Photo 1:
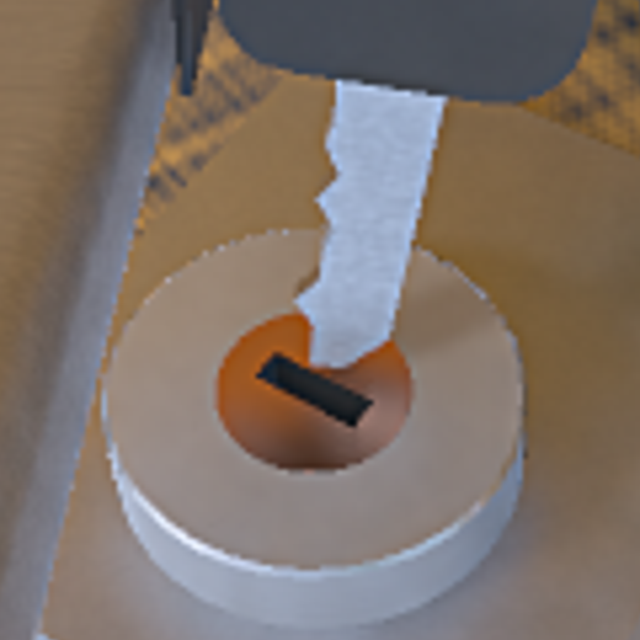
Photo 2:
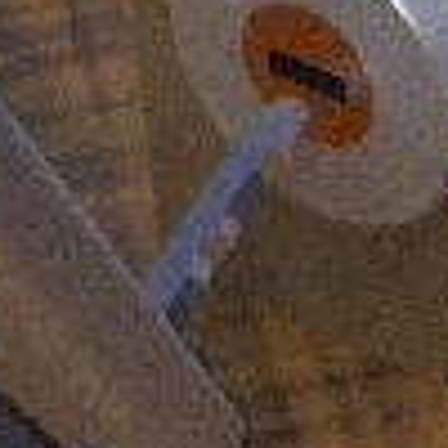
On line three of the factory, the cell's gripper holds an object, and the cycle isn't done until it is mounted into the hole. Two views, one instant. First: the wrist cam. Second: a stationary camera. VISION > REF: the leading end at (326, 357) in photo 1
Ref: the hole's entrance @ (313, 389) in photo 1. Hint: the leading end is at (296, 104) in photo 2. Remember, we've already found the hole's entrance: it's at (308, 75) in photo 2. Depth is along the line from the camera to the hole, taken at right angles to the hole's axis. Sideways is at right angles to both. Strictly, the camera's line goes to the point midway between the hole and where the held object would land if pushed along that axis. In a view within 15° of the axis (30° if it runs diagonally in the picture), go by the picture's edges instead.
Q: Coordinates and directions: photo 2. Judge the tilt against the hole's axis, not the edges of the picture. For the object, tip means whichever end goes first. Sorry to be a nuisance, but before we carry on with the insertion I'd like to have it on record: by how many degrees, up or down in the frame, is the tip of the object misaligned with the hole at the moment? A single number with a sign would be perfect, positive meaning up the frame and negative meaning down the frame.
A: +16°

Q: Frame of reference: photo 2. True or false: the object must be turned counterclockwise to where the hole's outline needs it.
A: False

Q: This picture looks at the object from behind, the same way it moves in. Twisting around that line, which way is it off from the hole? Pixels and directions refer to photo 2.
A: Counterclockwise.

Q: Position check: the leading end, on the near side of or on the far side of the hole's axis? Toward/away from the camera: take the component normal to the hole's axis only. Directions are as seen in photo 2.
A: Far side

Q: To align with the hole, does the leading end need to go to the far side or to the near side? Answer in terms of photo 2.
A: Near side

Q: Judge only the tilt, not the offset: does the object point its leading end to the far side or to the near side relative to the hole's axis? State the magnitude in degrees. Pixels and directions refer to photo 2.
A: 18° to the near side

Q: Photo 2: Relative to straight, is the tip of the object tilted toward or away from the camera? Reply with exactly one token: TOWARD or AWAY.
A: TOWARD
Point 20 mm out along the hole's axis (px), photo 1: (299, 214)
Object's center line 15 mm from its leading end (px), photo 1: (366, 174)
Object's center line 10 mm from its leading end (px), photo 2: (228, 205)
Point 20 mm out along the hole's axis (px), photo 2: (146, 208)
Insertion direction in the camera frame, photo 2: [0.55, -0.50, 0.67]
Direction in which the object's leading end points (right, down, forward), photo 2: [0.49, -0.78, 0.38]
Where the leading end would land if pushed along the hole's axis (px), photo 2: (310, 93)
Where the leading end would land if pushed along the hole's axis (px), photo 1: (327, 371)
